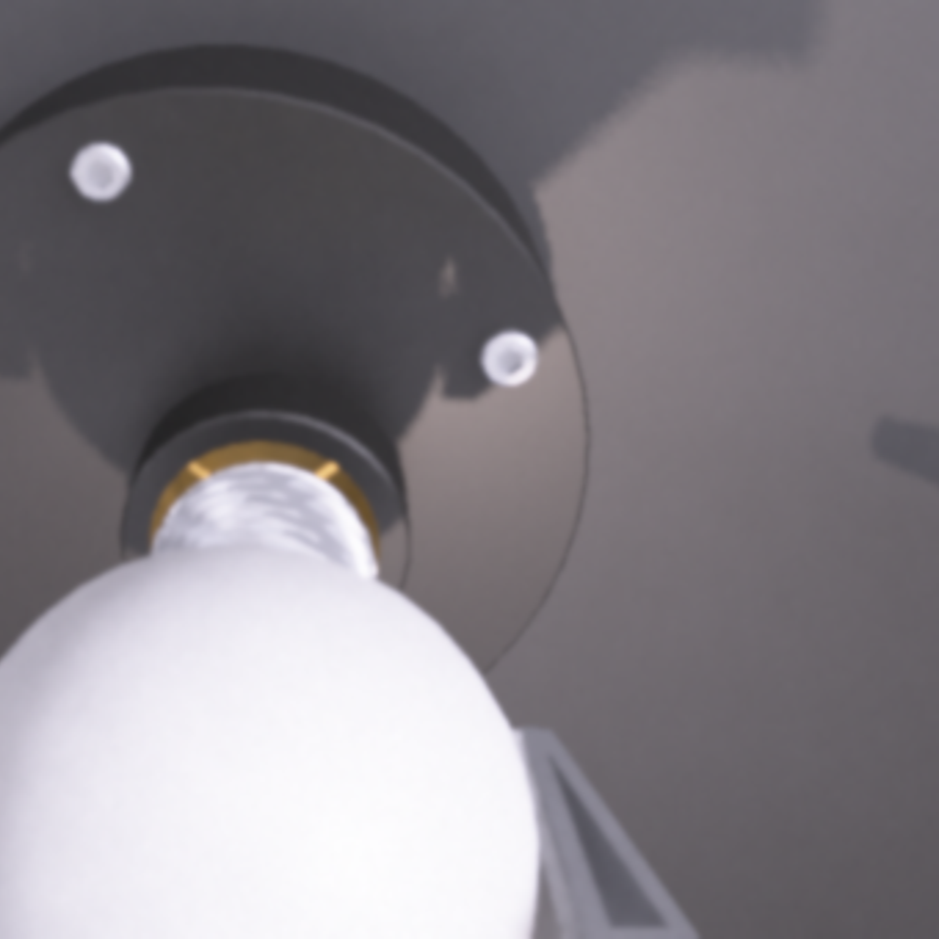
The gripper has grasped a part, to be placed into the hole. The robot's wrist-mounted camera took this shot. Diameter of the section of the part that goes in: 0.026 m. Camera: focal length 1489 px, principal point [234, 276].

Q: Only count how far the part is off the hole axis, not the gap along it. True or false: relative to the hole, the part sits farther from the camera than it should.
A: True

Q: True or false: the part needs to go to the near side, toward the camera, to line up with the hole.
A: True

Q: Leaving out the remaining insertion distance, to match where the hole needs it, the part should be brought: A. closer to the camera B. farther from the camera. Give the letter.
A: A

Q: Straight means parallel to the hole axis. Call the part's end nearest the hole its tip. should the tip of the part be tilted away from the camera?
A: no
